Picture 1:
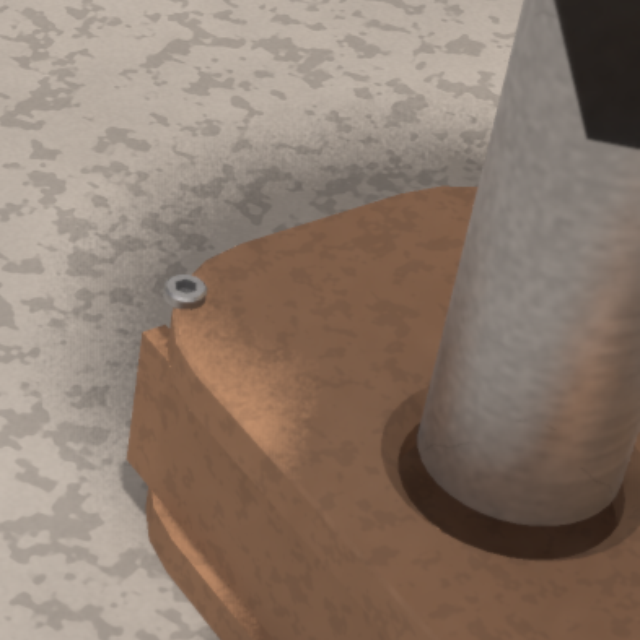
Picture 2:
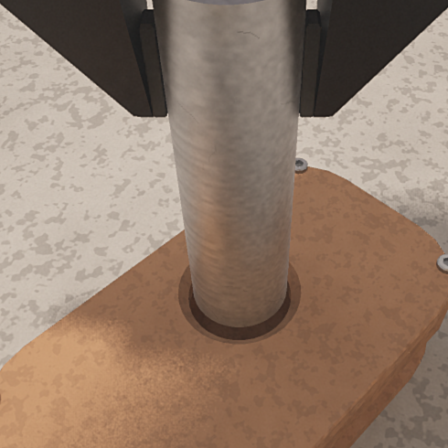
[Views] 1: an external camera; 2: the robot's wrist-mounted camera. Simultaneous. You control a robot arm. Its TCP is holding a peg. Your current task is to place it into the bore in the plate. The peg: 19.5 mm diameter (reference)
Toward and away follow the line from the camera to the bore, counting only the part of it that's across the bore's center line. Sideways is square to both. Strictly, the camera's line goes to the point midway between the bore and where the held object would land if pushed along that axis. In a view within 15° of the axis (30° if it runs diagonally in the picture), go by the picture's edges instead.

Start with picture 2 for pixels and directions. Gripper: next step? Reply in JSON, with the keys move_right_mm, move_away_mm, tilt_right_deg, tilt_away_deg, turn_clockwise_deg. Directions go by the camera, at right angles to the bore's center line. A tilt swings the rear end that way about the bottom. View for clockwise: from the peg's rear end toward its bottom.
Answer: {"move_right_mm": -0.1, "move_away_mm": 0.1, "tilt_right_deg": 0, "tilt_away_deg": 0, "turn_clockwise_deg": 0}
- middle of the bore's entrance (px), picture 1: [514, 464]
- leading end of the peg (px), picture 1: [519, 454]
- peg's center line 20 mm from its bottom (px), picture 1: [564, 298]
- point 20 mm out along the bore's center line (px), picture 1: [559, 310]
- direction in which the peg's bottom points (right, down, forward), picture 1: [0.00, 0.77, 0.64]
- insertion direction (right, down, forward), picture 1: [0.00, 0.76, 0.65]
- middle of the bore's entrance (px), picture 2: [239, 289]
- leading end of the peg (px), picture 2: [239, 286]
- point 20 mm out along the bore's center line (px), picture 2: [237, 228]
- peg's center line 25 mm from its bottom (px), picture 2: [237, 206]
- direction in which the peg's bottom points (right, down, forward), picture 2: [0.00, 0.64, 0.77]
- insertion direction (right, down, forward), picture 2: [0.00, 0.64, 0.77]
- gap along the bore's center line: 1 mm
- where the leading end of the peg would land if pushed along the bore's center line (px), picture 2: [240, 290]
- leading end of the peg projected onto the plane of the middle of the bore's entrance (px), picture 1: [516, 464]
